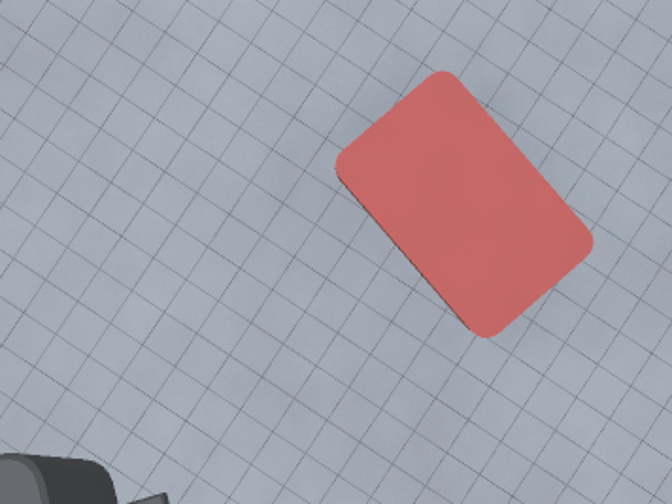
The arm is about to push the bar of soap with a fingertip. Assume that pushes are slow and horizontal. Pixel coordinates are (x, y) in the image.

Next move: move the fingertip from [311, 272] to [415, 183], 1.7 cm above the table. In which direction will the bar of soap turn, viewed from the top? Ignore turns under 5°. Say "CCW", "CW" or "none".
CW
